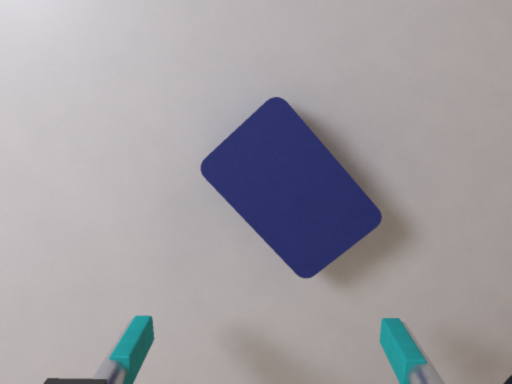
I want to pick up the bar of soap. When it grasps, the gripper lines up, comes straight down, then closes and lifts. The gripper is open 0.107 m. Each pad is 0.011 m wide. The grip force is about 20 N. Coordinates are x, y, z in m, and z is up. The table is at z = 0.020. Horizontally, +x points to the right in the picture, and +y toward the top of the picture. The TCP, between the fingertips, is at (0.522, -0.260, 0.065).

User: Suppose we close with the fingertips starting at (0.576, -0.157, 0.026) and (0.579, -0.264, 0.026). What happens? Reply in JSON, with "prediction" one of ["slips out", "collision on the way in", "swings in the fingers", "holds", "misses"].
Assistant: {"prediction": "slips out"}
